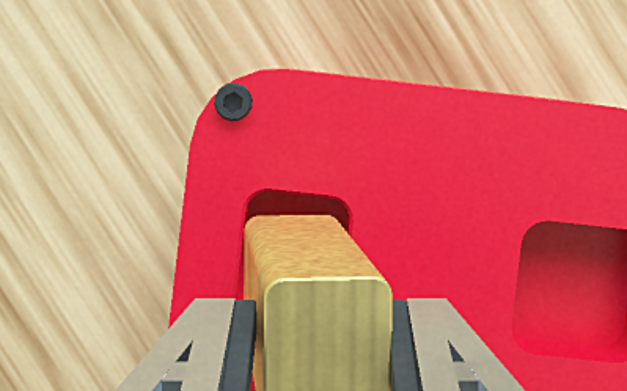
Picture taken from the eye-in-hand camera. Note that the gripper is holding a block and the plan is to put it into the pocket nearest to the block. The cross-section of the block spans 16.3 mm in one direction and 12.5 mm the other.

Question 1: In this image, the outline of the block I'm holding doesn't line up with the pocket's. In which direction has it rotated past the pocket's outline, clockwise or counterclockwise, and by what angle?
Counterclockwise, 6.3°.

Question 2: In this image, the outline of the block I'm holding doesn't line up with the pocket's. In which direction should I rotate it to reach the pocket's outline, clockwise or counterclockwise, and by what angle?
Clockwise, 6.3°.

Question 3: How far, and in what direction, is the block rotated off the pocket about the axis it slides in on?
6.3 degrees counterclockwise

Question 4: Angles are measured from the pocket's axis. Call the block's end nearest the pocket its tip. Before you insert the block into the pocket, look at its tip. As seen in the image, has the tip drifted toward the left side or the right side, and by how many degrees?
The left side, 5.1 degrees

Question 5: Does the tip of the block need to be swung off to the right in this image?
Yes.
